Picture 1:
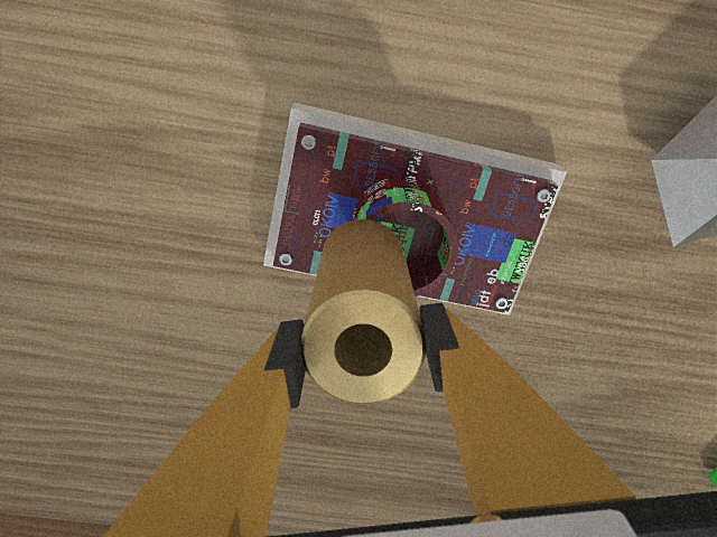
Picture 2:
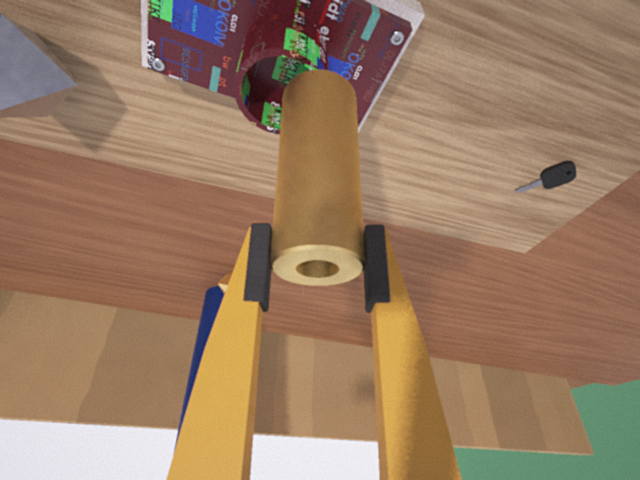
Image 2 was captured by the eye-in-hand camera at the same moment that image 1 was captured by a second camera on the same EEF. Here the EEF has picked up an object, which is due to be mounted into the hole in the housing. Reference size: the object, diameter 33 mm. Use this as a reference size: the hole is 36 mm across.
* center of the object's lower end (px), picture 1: (362, 259)
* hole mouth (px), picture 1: (405, 251)
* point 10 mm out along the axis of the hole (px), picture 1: (407, 262)
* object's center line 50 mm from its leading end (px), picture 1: (363, 305)
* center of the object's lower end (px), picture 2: (319, 102)
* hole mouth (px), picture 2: (281, 96)
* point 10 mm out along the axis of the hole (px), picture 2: (279, 109)
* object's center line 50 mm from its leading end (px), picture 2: (318, 193)
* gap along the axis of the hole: 3.5 mm
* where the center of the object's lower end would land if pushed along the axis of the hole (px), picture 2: (319, 97)
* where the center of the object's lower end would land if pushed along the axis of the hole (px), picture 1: (362, 256)
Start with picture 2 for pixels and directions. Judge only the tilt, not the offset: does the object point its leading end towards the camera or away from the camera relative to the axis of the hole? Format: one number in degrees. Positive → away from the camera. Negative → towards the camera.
-8
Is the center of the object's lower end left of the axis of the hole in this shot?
no
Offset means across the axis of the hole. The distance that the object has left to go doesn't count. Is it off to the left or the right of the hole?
right
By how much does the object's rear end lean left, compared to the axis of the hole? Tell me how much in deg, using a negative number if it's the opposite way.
-1
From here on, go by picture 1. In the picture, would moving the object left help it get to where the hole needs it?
No
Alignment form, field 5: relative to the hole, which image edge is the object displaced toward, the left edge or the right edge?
Left edge
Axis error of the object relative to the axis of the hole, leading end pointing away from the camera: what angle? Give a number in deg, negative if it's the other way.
+8
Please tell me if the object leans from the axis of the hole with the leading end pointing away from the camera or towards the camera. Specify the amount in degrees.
away, 8 degrees
